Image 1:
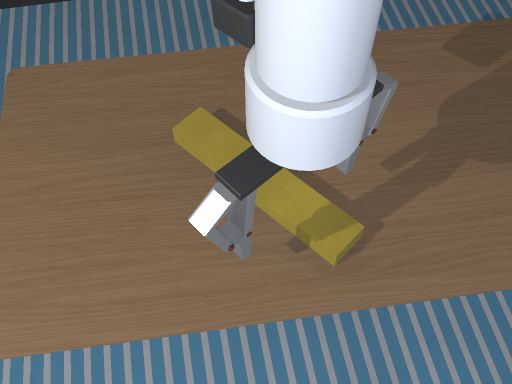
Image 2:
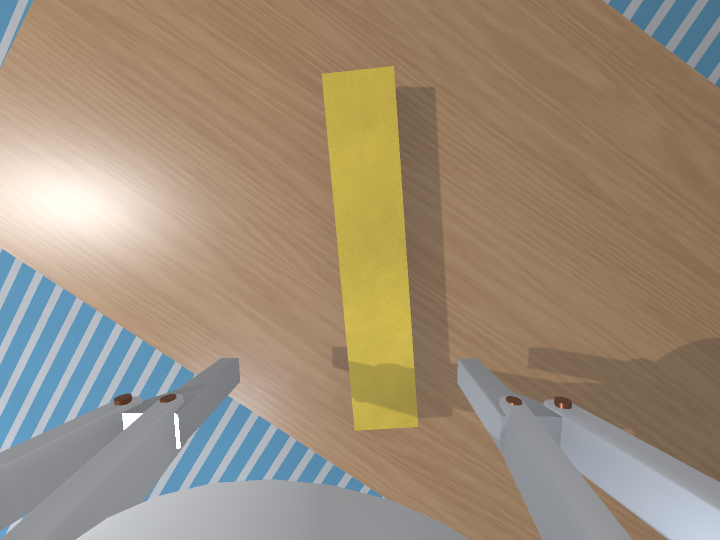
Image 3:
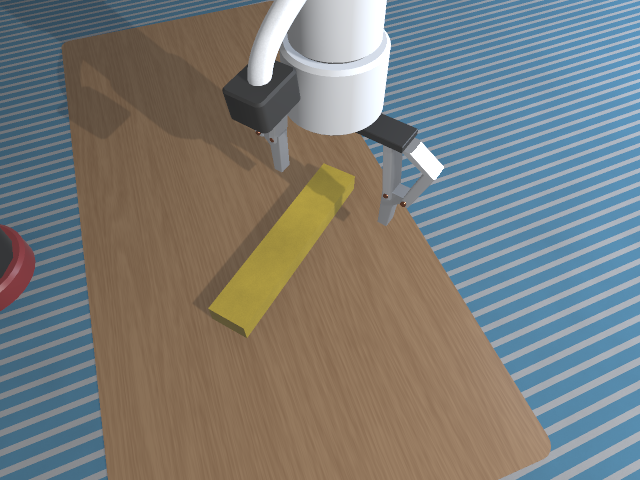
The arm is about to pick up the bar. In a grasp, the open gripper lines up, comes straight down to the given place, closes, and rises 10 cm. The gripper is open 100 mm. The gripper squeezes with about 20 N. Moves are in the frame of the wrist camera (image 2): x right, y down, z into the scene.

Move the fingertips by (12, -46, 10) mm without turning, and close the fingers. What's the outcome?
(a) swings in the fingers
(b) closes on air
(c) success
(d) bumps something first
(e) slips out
b

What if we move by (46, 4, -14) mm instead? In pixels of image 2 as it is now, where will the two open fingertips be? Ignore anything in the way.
(336, 393) and (584, 394)

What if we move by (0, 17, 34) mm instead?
(264, 378) and (436, 379)

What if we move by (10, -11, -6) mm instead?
(256, 349) and (484, 349)

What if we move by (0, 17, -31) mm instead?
(202, 449) and (488, 453)

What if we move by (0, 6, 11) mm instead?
(249, 374) and (449, 375)

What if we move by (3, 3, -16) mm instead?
(230, 391) and (478, 392)

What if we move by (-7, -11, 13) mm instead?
(237, 340) and (435, 340)
